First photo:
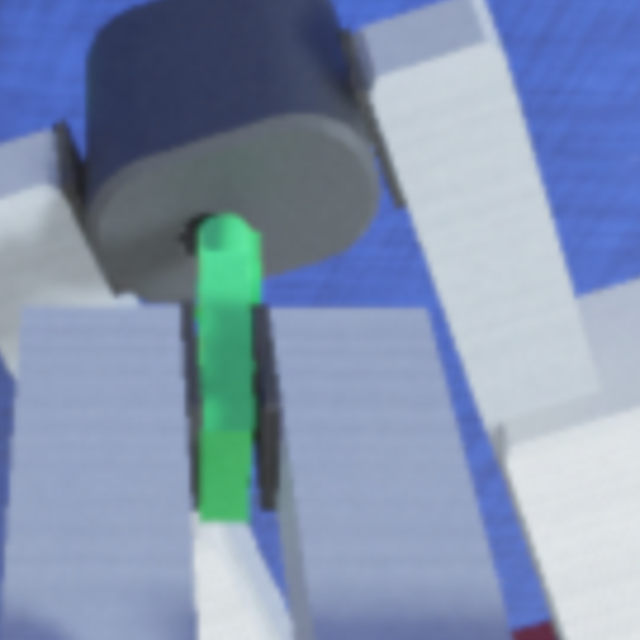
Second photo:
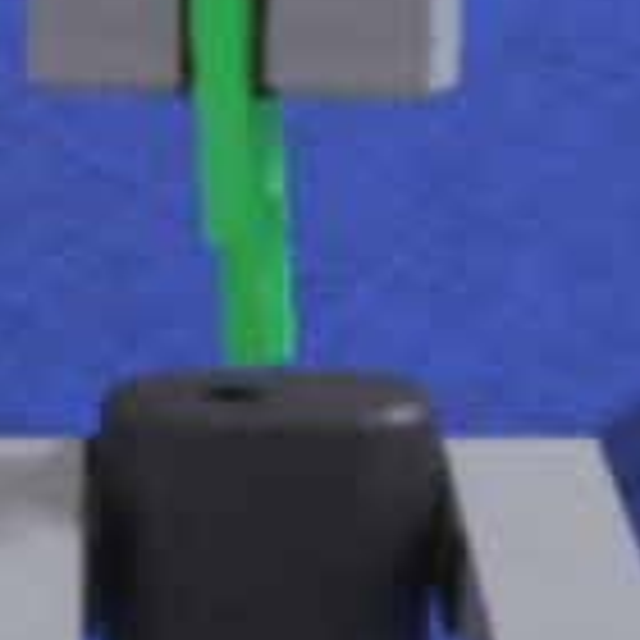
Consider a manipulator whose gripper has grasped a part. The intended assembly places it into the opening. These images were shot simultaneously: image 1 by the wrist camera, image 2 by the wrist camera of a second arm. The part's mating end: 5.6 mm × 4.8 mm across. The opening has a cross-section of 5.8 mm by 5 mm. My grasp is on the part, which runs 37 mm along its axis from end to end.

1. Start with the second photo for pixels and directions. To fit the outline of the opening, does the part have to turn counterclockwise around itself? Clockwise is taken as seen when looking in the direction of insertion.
Yes

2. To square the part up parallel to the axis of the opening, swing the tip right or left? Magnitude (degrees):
Left, 3 degrees

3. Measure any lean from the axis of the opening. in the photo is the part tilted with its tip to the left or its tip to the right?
right

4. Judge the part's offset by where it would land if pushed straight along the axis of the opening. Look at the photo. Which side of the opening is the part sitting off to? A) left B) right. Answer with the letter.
B

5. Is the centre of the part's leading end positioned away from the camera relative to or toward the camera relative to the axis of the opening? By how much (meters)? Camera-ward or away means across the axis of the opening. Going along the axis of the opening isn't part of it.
Away, 0.0012 m

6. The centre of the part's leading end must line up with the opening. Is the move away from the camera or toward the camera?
Toward
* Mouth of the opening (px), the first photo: x=207, y=238
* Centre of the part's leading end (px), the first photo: x=224, y=236
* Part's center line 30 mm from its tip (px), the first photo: x=225, y=423
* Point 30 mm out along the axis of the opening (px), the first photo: x=227, y=419
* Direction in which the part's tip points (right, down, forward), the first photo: [0.02, -0.47, 0.88]
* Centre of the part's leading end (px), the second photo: x=252, y=359
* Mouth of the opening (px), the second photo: x=230, y=393
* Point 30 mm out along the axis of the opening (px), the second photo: x=233, y=30
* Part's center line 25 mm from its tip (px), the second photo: x=237, y=58
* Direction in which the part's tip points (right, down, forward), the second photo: [0.06, 0.98, 0.18]
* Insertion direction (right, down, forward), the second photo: [0.00, 0.98, 0.19]
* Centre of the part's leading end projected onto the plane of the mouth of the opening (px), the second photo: x=252, y=389
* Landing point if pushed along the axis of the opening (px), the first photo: x=222, y=222

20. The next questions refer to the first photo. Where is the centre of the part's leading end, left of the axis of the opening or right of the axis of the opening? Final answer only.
Right

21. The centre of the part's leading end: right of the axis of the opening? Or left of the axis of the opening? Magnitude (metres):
Right, 0.0016 m
